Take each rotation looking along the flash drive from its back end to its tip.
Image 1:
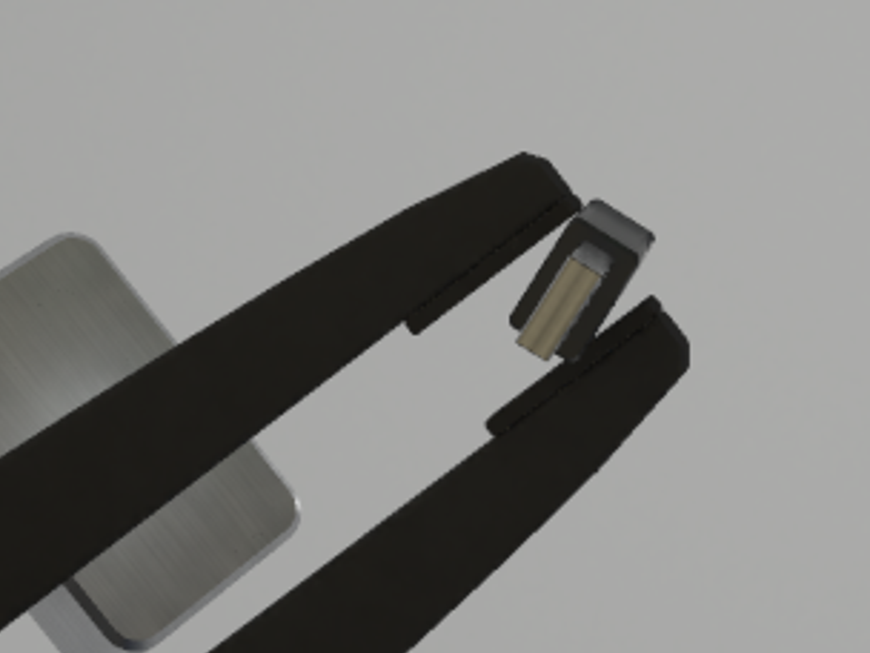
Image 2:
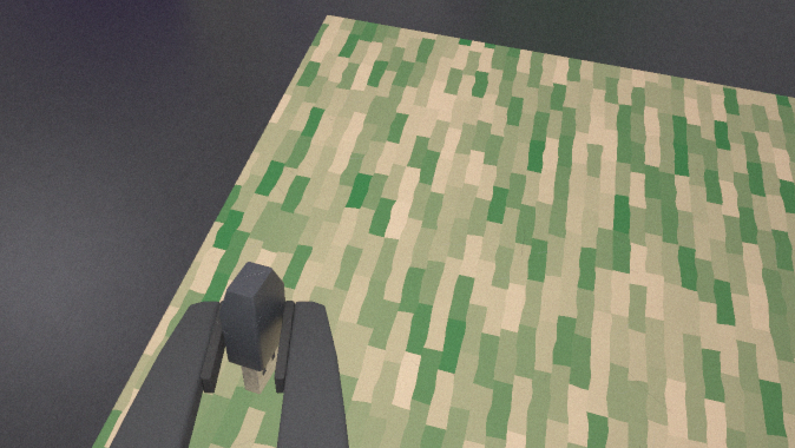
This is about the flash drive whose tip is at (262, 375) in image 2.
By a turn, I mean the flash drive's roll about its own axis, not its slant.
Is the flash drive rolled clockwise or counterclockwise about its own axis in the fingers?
clockwise
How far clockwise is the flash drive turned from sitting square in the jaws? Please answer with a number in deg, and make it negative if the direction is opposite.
20
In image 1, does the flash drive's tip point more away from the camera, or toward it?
toward
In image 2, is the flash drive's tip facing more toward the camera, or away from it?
away
